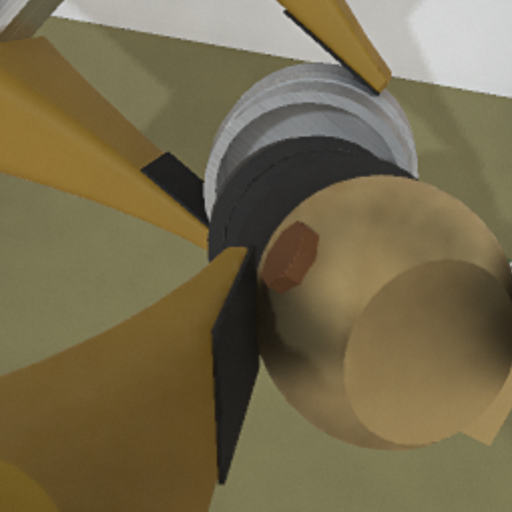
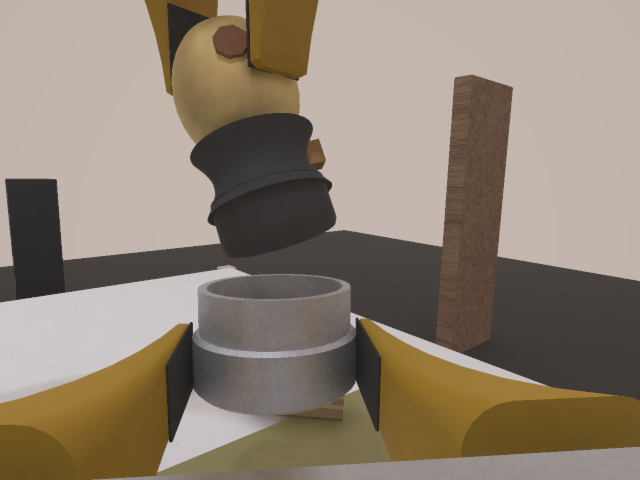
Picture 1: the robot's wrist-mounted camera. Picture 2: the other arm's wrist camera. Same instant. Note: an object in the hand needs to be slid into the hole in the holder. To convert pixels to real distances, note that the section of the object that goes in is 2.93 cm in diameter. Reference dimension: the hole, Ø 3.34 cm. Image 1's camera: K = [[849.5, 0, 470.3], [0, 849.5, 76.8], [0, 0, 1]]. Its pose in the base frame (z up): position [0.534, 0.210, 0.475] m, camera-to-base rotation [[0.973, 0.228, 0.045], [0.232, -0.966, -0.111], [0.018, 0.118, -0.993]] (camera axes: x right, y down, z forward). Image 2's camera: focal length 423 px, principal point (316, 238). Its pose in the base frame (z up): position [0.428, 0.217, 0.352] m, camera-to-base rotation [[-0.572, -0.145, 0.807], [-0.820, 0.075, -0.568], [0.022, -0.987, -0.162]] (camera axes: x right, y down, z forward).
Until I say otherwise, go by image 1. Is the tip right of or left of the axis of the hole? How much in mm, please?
0.8 mm left
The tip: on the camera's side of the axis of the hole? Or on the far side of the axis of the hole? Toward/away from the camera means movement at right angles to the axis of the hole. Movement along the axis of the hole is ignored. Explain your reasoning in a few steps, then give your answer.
Image 1: tip at (296, 220), hole at (309, 192)
Image 2: tip at (282, 240), hole at (275, 285)
Let g be the gap along the axis, d the offset away from image 1's camera, and s the offset to the right in image 1
s ≈ -0.8 mm
In image 1 it looks 5.1 mm out along the axis: 0.31 g + 0.95 d + 0.01 s = 5.1
In image 2 it looks 11.1 mm out along the axis: 0.98 g + 0.08 d + 0.16 s = 11.1
Solving: g = 11.3 mm, d = 1.7 mm
Answer: far side
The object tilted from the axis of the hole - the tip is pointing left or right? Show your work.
Tip at (296, 220)
50 mm back along its center line: (414, 332)
If it were straight, that would be at (251, 373)
The difference has a component of 147.0 px right
At about 8.76 px/mm, that's 147.0 / 8.76 = 16.8 mm
Its tail end leans asin(16.8 / 50) = 20° that way, so its tip points left
Answer: left
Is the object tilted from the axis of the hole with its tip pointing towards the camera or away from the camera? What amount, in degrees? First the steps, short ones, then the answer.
Tip at (296, 220)
50 mm back along its center line: (414, 332)
If it were straight, that would be at (251, 373)
The difference has a component of 61.6 px towards the camera
At about 8.24 px/mm, that's 61.6 / 8.24 = 7.5 mm
Its tail end leans asin(7.5 / 50) = 9° that way, so its tip points away from the camera
Answer: 9 degrees away
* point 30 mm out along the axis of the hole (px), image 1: (291, 255)
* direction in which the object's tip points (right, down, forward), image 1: [-0.46, -0.11, 0.88]
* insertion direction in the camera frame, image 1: [-0.10, -0.18, 0.98]
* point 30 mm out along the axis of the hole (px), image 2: (274, 164)
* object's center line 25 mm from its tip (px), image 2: (253, 148)
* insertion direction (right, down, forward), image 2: [0.00, 1.00, 0.06]
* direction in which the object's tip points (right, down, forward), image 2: [0.30, 0.94, -0.15]
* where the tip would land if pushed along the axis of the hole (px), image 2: (282, 285)
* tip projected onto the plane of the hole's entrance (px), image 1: (302, 199)
